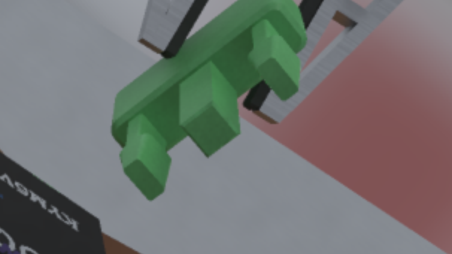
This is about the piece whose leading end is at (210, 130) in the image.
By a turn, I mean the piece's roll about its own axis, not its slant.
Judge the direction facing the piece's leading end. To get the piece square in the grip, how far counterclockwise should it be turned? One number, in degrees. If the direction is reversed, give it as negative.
19
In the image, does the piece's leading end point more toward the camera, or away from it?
Toward
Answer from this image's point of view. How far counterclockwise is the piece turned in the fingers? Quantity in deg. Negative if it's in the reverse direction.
-19
